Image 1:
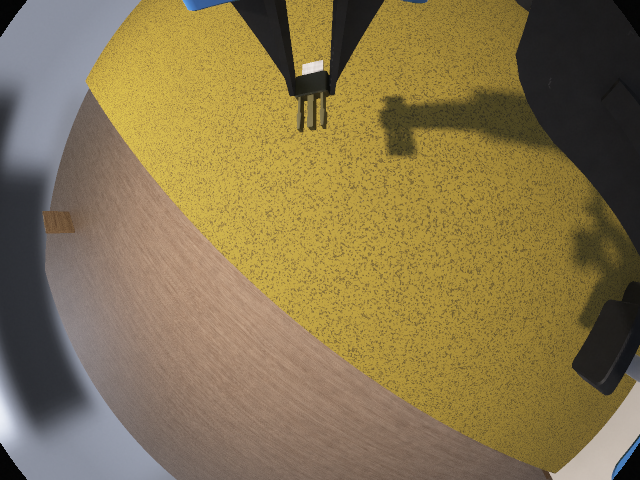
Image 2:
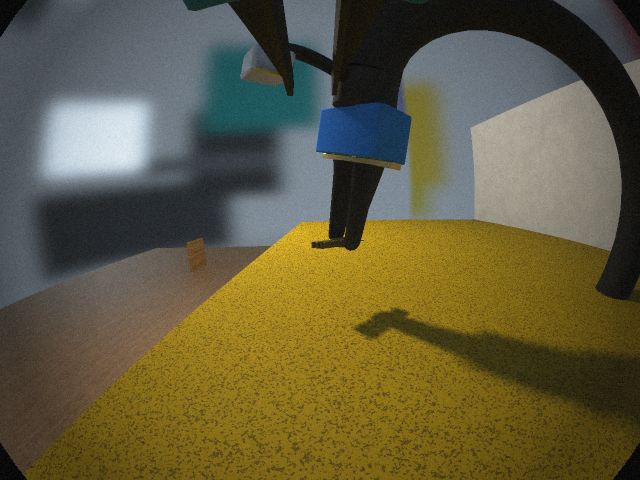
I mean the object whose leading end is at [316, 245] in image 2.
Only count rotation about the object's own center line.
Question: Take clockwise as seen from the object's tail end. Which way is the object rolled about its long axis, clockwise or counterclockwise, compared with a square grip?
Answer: Clockwise
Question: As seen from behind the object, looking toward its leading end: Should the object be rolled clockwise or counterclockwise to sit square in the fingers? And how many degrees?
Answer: Counterclockwise, 19 degrees
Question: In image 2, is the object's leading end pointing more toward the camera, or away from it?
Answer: Toward
